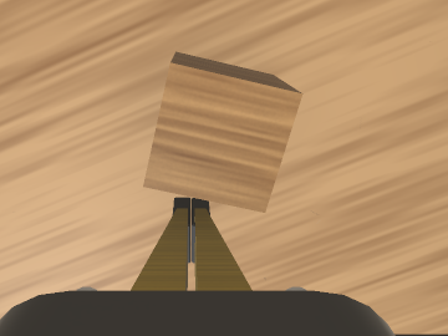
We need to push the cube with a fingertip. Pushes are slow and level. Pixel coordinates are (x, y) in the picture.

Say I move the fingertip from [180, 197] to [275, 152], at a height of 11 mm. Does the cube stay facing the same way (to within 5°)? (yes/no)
no
